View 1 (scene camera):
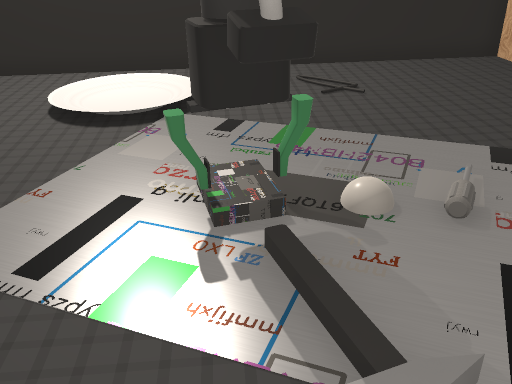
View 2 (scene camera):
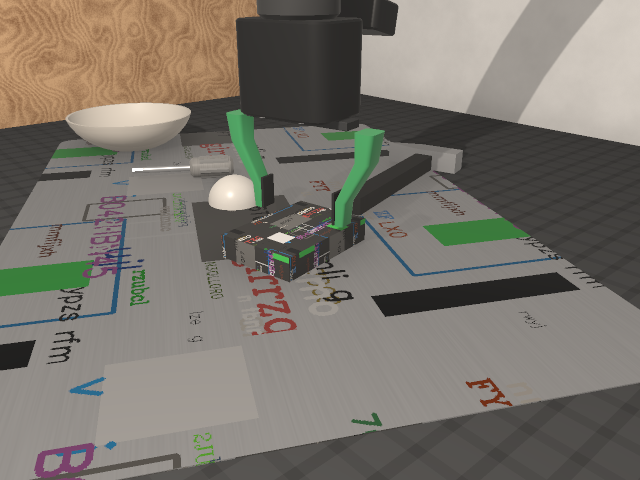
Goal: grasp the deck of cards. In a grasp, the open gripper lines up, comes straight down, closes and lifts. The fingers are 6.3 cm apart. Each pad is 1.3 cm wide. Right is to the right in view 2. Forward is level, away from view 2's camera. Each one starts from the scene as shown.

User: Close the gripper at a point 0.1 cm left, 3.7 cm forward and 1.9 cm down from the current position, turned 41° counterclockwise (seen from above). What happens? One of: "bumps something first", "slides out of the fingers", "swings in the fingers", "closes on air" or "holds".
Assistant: slides out of the fingers

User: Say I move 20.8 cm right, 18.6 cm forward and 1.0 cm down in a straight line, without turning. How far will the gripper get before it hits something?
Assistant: About 23.4 cm
